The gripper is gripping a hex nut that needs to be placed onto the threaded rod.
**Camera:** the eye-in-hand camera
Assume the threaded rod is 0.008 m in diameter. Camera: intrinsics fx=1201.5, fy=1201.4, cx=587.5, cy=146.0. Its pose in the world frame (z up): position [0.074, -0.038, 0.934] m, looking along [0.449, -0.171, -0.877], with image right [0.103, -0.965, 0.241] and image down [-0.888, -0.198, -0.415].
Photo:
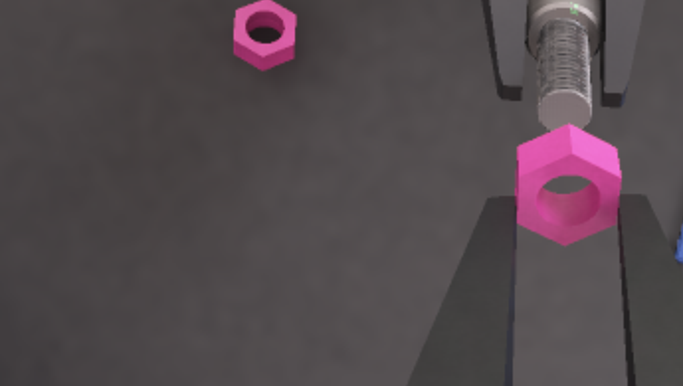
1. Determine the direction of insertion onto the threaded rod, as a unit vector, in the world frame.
[0.88, 0.00, -0.48]
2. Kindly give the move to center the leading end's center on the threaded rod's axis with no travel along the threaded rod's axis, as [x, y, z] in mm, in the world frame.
[0.0, -0.1, -0.1]
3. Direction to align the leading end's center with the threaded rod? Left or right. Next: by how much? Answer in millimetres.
0.0 mm
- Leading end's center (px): [565, 169]
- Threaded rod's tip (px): [564, 113]
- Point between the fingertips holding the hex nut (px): [567, 205]
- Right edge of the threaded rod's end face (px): [591, 112]
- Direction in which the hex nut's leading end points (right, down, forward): [-0.08, -0.58, 0.81]
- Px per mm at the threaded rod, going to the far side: 5.9
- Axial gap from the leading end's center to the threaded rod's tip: 13.1 mm
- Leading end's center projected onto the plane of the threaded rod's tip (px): [564, 112]
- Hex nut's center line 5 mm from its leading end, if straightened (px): [565, 192]
